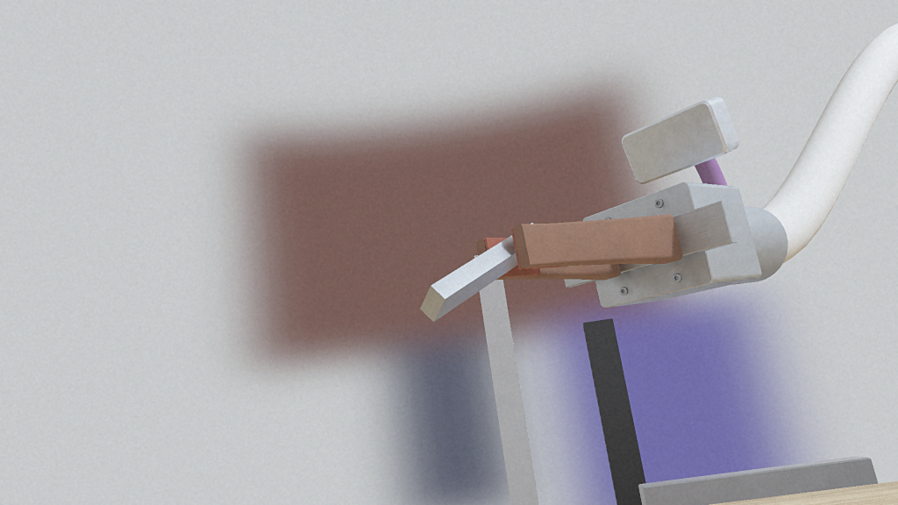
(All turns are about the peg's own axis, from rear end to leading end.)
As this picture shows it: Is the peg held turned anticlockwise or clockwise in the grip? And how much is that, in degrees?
anticlockwise, 31°

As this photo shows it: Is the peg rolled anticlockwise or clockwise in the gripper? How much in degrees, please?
anticlockwise, 31°
